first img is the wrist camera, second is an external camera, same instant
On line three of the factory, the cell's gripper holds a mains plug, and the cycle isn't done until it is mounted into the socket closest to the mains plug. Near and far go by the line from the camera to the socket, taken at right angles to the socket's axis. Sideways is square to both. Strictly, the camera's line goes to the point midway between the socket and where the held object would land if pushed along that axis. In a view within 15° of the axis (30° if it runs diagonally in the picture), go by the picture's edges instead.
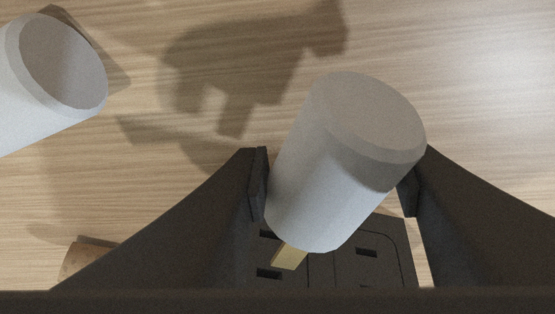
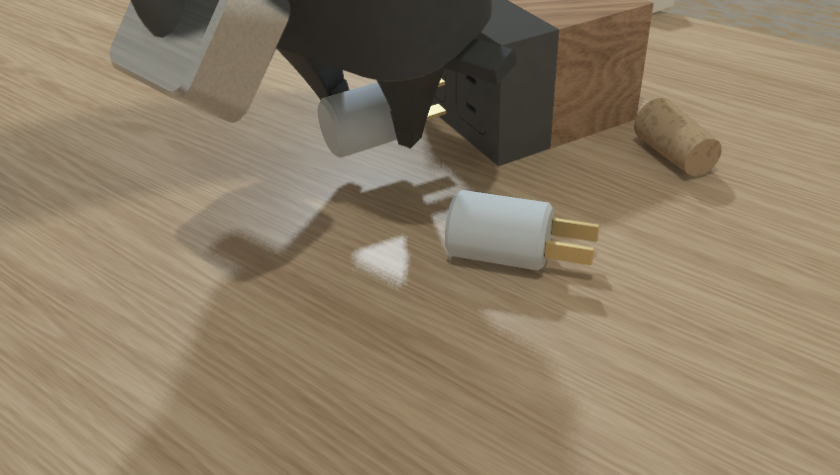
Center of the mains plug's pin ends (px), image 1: (282, 243)
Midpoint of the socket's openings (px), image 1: (270, 253)
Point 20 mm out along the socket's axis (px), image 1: (292, 218)
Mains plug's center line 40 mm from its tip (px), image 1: (351, 141)
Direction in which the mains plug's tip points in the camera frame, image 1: [-0.32, 0.65, 0.69]
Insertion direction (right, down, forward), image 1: [-0.29, 0.64, 0.71]
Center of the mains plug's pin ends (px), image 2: (442, 94)
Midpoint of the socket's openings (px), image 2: (470, 93)
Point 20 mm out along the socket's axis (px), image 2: (427, 107)
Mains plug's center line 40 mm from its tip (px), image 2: (349, 122)
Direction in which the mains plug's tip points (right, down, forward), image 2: [0.89, -0.33, 0.32]
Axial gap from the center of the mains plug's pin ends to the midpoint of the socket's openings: 13.3 mm
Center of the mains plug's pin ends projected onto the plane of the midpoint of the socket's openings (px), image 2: (471, 85)
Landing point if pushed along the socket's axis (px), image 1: (268, 265)

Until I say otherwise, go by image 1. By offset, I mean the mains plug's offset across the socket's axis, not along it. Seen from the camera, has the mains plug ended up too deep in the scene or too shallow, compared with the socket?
Too shallow

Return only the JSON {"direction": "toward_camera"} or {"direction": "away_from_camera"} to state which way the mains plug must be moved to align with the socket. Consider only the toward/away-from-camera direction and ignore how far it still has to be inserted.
{"direction": "away_from_camera"}

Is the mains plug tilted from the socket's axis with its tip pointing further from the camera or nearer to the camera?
Nearer
